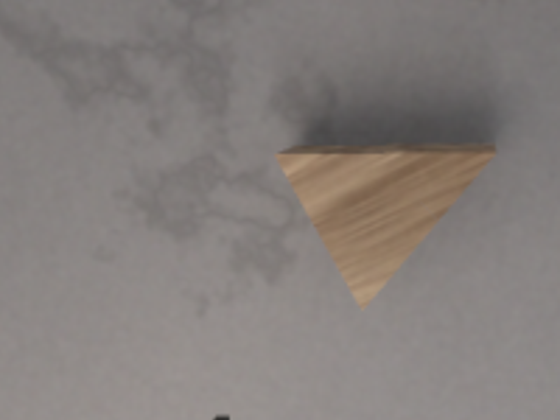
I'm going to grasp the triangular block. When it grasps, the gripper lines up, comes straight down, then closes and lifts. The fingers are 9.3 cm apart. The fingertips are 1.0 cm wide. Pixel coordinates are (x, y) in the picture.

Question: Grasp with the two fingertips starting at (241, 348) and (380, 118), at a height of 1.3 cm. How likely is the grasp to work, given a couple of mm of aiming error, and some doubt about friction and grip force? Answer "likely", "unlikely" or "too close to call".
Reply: too close to call
